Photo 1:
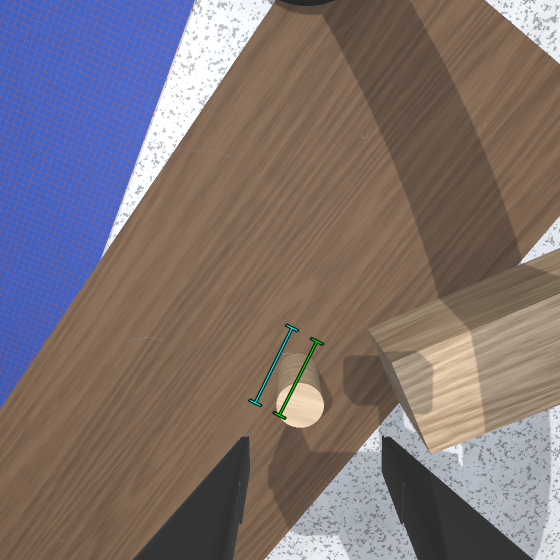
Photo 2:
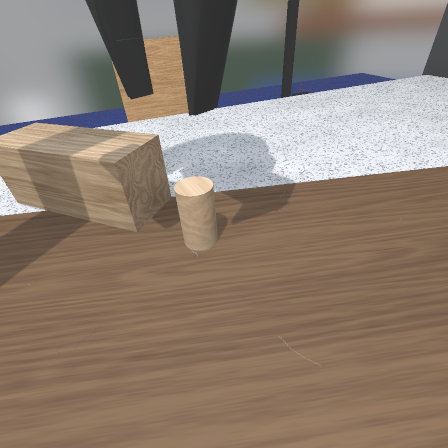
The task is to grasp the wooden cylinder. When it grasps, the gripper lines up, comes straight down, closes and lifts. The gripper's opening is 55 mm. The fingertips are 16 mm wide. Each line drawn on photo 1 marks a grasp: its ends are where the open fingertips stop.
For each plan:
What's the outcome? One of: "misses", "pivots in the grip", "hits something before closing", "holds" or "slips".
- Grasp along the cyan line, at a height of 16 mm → slips
